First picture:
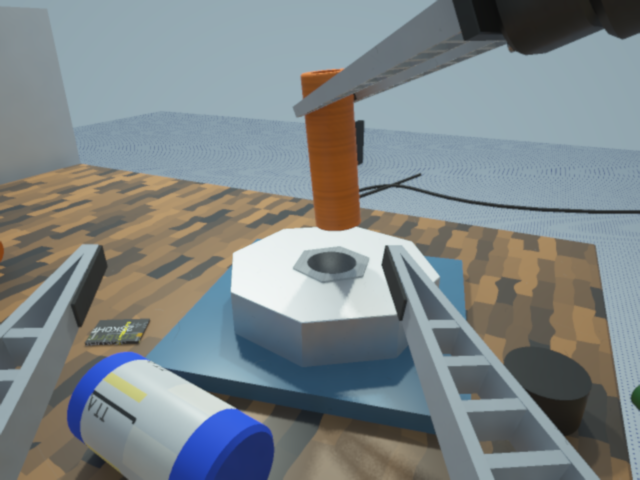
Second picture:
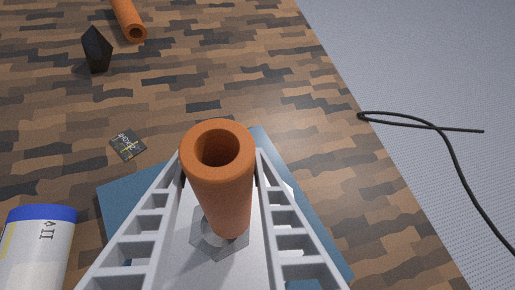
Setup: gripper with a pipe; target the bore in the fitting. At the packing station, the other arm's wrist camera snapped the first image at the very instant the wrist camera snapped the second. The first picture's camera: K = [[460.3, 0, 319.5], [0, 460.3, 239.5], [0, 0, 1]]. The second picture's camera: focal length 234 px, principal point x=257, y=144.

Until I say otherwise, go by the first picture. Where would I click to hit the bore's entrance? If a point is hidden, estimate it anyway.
x=331, y=262
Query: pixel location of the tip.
x=338, y=222
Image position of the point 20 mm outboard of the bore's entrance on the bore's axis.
x=332, y=232
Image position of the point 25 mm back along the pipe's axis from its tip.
x=335, y=183
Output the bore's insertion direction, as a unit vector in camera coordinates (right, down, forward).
[0.00, 0.91, 0.41]
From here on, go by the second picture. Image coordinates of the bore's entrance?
x=221, y=224
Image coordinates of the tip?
x=229, y=217
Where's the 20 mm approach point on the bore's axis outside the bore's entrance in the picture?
x=220, y=219
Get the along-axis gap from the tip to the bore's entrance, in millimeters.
24.6
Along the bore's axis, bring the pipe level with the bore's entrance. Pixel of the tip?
x=229, y=224
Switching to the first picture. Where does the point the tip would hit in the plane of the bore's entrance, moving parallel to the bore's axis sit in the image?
x=337, y=258
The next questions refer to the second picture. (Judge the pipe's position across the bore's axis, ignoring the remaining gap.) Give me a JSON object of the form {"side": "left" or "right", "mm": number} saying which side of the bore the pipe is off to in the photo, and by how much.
{"side": "right", "mm": 6.5}
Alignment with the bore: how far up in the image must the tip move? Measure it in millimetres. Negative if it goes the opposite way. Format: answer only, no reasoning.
-0.7
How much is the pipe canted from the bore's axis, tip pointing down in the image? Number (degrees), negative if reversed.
+4
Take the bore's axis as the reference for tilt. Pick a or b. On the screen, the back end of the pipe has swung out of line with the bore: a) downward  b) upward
b
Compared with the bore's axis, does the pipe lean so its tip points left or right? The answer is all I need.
Right
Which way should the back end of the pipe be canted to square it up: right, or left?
It should be canted right.
